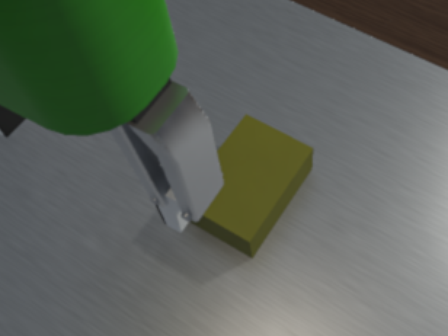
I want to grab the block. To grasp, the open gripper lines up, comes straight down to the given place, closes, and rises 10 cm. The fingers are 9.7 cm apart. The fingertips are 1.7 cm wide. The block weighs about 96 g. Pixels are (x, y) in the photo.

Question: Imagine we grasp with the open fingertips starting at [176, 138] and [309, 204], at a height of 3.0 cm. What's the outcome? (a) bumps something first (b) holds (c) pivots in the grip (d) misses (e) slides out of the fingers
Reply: d
